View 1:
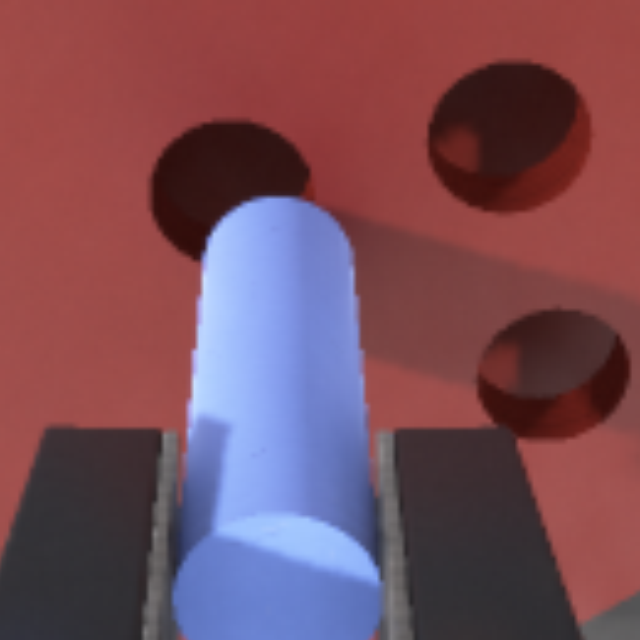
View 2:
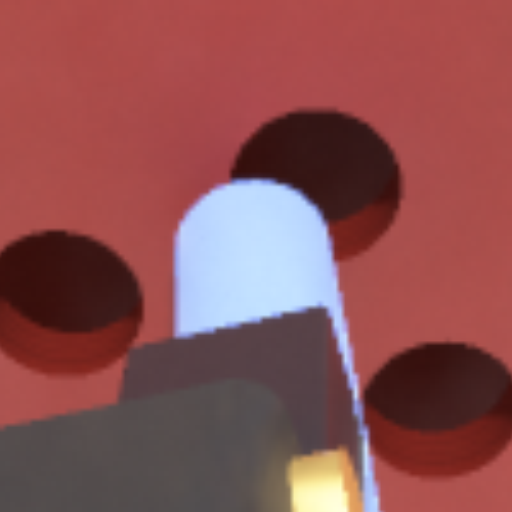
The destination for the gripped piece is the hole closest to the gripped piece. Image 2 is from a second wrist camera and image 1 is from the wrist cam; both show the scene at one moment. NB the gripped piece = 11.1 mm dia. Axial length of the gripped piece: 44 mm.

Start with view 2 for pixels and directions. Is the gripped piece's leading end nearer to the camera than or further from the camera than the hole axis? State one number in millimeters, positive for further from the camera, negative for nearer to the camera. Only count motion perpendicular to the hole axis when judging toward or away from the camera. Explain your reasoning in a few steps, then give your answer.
View 2: leading end at (252, 251), hole at (315, 188)
View 1: leading end at (278, 265), hole at (231, 195)
Let g be the gap along the axis, d the offset away from view 2's camera, and s the offset to the right in view 2
s ≈ -4.4 mm
In view 2 it looks 4.3 mm out along the axis: 0.42 g + 0.91 d + 0.04 s = 4.3
In view 1 it looks 3.8 mm across the axis (right is positive): 0.98 d + 0.2 s = 3.8
Solving: g = 0.3 mm, d = 4.8 mm
Final answer: +4.8
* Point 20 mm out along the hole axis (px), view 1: (224, 330)
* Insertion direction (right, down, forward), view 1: [0.00, -0.36, 0.93]
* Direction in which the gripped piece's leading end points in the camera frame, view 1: [0.00, -0.30, 0.95]
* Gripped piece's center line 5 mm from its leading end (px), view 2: (255, 282)
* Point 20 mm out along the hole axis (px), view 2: (320, 327)
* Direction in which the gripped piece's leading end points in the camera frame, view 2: [-0.06, -0.34, 0.94]
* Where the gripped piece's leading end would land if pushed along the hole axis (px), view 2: (252, 248)
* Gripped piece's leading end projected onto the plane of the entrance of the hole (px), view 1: (278, 262)
